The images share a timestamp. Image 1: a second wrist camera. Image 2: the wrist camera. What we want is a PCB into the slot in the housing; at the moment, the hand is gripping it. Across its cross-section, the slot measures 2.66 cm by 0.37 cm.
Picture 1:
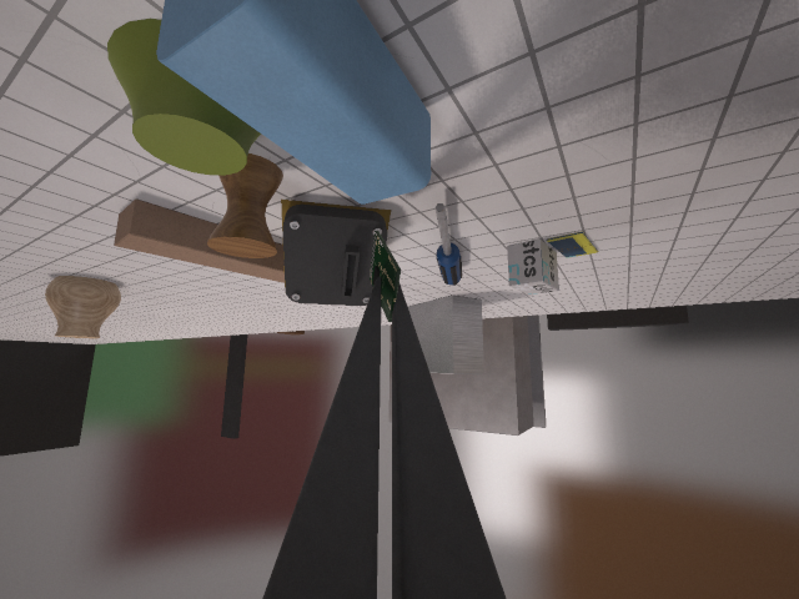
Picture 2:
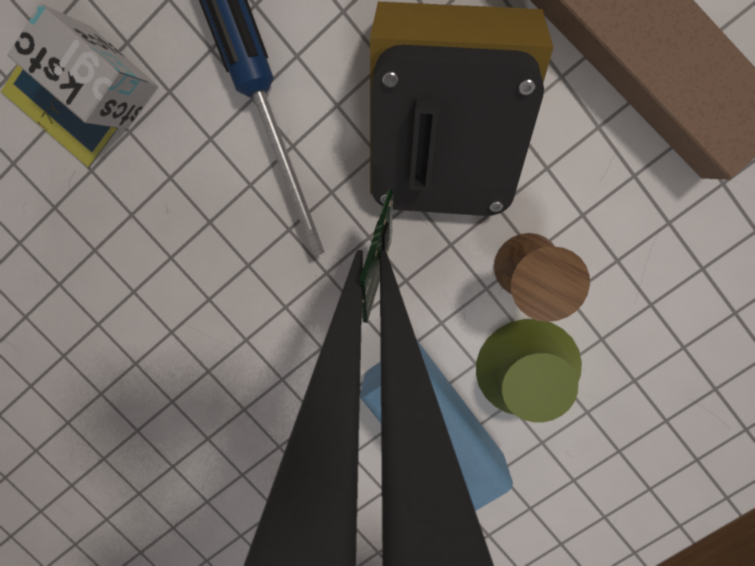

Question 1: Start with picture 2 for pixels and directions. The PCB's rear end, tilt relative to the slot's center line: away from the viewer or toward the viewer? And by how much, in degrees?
7° away
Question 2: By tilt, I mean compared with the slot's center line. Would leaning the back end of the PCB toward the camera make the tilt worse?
No
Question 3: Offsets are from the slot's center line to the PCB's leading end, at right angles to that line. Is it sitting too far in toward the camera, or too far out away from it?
Too far out away from it
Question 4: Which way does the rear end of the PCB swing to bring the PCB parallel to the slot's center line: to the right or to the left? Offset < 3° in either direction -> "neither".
Right
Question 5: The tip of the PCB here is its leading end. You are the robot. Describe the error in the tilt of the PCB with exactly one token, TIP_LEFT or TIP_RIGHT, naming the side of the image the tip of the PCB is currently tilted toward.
TIP_RIGHT
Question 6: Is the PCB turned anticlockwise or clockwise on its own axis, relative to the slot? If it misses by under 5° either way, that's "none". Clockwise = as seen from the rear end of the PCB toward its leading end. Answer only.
none
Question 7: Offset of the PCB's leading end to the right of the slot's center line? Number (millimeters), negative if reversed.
-9
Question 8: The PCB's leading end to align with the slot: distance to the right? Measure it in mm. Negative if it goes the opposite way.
9
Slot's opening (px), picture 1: (350,276)
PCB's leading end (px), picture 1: (373,255)
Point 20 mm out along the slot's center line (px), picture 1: (351,303)
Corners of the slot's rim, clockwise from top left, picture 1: (348,254), (356,255), (351,296), (344,295)
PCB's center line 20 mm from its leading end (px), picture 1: (384,277)
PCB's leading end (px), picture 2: (390,215)
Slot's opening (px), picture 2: (423,152)
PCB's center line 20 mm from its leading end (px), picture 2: (375,263)
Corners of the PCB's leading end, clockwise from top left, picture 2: (388,189), (393,190), (392,238), (387,238)
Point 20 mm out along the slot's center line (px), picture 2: (420,194)
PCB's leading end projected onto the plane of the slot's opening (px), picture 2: (392,199)
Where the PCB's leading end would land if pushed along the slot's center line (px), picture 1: (372,245)
